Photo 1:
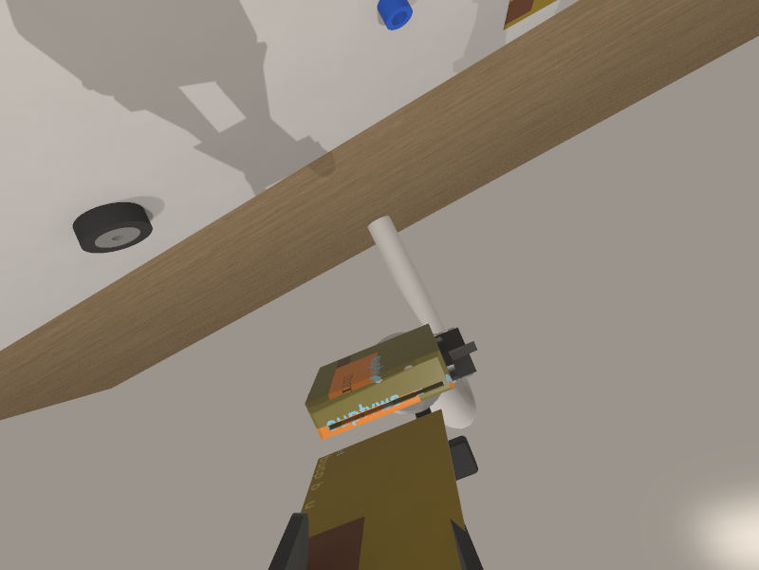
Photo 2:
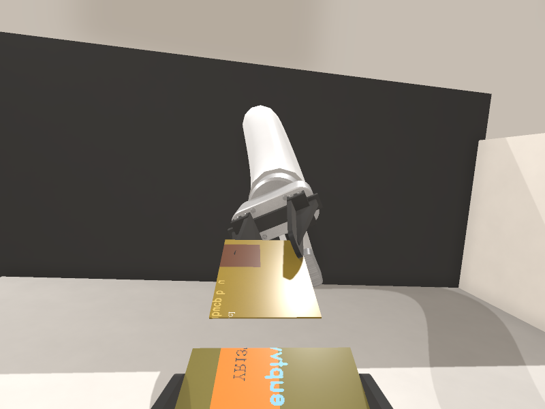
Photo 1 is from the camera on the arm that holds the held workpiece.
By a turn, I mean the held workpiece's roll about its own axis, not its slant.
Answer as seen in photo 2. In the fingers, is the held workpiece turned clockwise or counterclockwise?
clockwise
